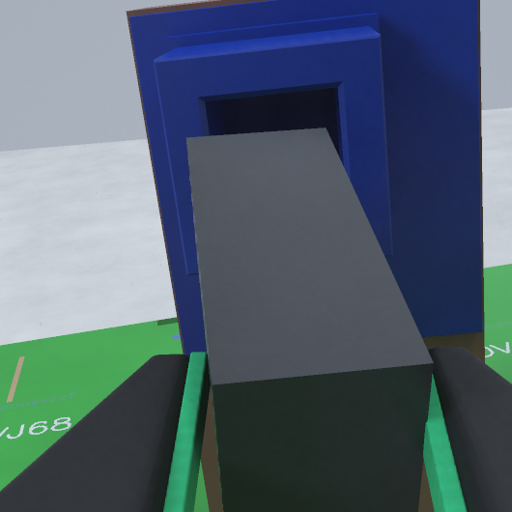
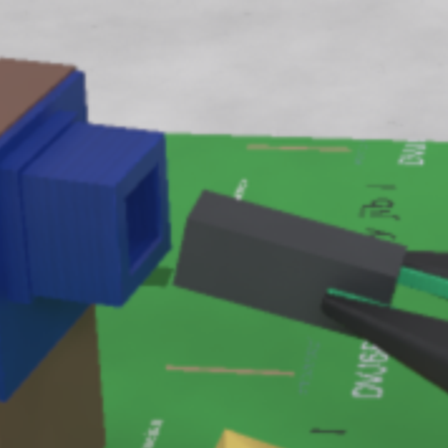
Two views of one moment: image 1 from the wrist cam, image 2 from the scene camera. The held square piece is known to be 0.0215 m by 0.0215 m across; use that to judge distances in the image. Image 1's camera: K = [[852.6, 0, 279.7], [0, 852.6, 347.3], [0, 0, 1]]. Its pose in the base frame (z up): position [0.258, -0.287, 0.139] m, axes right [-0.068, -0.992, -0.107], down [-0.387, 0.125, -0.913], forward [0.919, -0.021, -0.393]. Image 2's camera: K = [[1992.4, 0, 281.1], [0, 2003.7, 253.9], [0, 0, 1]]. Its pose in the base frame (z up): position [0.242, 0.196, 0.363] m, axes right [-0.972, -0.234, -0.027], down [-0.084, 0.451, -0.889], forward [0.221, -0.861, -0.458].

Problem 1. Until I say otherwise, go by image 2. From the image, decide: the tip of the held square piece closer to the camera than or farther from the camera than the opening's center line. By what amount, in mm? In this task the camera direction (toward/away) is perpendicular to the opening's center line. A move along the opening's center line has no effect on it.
closer, 1.4 mm
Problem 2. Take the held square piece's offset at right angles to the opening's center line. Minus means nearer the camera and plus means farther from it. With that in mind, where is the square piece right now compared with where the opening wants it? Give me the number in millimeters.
-1.4 mm
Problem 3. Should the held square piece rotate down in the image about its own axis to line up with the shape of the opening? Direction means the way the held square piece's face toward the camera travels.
yes
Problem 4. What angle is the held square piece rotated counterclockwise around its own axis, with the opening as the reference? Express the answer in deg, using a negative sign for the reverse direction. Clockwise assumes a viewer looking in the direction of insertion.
-4.2
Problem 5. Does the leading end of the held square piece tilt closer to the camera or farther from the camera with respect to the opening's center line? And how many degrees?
closer, 13.1°
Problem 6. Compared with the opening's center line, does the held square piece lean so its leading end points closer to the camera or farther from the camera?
closer
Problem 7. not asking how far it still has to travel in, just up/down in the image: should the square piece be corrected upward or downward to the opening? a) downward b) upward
b
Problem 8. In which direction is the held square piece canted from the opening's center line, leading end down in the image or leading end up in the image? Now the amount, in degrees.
up, 8.1°
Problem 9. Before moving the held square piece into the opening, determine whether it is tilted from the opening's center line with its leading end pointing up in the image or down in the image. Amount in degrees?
up, 8.1°
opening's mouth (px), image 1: (277, 162)
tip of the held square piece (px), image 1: (259, 196)
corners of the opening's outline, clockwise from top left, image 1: (204, 102), (337, 88), (348, 219), (222, 232)
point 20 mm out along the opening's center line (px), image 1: (274, 188)
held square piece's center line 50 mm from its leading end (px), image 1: (307, 390)
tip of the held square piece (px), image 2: (187, 236)
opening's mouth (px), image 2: (144, 218)
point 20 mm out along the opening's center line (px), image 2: (209, 227)
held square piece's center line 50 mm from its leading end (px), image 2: (356, 284)
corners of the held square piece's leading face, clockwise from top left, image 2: (203, 188), (189, 254), (172, 285), (186, 218)
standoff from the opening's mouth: 14.5 mm
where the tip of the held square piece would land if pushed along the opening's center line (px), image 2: (141, 230)
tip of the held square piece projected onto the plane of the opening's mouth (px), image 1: (263, 177)
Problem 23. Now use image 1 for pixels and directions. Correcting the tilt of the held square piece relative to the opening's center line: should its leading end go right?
yes
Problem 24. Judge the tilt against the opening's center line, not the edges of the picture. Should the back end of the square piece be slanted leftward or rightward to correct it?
It should be slanted leftward.
